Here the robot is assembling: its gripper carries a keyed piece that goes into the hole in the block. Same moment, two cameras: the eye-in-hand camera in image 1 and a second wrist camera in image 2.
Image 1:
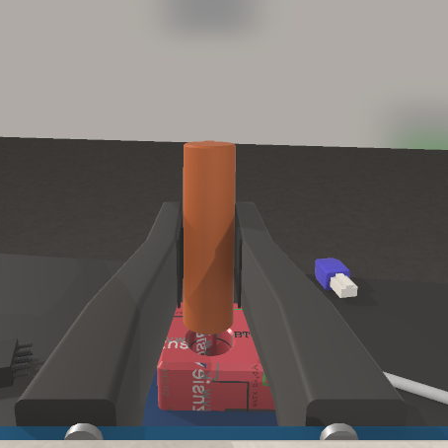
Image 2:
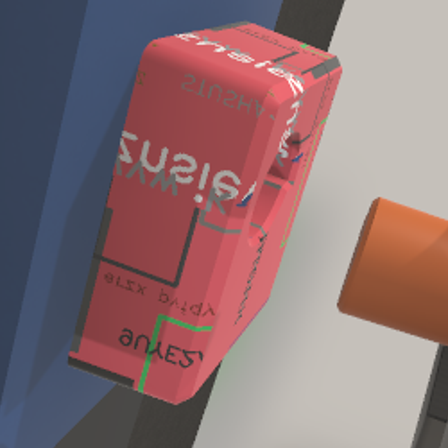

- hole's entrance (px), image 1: [210, 338]
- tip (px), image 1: [208, 322]
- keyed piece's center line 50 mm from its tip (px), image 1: [209, 177]
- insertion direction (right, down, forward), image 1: [0.00, 0.97, 0.23]
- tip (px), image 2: [355, 252]
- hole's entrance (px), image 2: [275, 189]
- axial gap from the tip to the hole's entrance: 16.1 mm
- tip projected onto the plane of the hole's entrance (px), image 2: [246, 211]
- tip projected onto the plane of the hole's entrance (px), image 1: [208, 363]
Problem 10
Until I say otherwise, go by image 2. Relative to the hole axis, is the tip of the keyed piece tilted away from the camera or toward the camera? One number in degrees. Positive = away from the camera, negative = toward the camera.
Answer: -6
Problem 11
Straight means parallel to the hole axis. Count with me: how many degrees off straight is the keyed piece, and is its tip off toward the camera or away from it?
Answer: 6 degrees, toward the camera.
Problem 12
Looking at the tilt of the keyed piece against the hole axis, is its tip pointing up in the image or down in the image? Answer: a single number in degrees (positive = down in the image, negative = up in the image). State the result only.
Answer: +2
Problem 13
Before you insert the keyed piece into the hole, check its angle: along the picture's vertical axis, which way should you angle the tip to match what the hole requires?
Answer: Up
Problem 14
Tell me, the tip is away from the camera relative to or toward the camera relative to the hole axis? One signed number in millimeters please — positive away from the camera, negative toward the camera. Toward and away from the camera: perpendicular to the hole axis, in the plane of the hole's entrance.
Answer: -12.3
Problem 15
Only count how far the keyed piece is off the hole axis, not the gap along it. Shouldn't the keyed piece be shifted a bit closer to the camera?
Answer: No
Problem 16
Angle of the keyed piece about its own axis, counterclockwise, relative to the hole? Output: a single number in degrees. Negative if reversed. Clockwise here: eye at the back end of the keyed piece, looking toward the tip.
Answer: +1
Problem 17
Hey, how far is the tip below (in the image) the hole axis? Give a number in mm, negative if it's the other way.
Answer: +4.6
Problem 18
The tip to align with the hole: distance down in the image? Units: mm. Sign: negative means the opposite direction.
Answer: -4.6
